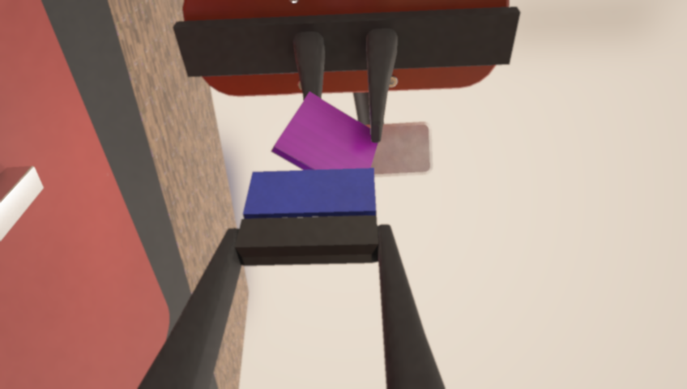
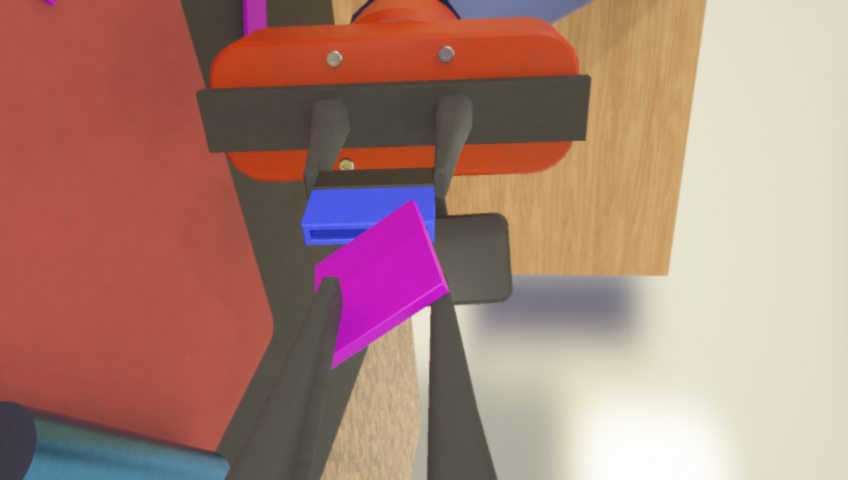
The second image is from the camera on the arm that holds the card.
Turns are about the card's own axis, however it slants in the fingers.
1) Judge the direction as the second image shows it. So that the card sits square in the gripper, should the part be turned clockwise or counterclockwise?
clockwise
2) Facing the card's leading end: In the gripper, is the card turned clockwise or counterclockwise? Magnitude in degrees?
31 degrees clockwise
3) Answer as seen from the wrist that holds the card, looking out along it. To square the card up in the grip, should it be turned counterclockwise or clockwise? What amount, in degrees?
31 degrees clockwise
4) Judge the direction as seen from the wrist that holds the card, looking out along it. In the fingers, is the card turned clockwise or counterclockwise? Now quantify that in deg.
31 degrees counterclockwise
